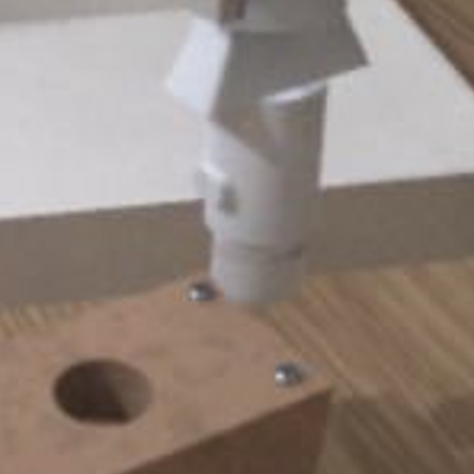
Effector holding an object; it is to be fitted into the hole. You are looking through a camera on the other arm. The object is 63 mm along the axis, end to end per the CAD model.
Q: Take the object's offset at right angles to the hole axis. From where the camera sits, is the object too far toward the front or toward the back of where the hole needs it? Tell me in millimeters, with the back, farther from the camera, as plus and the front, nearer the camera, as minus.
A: +26.3 mm
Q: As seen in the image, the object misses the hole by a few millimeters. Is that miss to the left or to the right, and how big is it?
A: To the right, 24.1 mm
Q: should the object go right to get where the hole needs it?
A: no
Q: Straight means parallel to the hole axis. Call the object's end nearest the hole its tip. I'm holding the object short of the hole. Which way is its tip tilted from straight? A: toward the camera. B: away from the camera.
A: A
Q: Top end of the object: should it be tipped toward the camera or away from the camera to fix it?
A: toward
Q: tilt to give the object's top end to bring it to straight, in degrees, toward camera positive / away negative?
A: +3°
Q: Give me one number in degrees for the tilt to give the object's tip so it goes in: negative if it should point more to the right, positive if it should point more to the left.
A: +4°
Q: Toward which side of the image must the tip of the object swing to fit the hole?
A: Left
